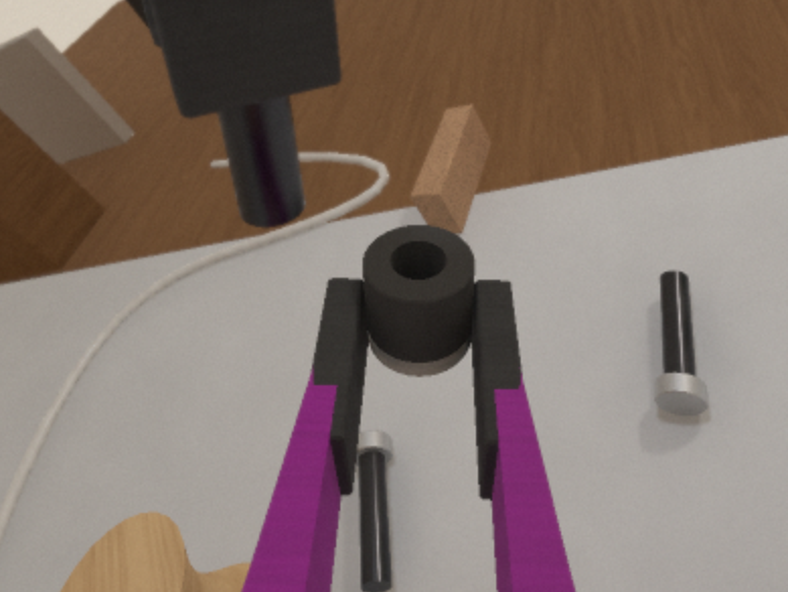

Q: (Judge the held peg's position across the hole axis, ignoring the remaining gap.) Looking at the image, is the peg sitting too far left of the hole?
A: Yes

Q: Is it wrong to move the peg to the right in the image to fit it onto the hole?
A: No

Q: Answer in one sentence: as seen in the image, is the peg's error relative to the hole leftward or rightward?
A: Its error is leftward.

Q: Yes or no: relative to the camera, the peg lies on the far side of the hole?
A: No

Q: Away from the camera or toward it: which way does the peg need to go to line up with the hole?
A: away
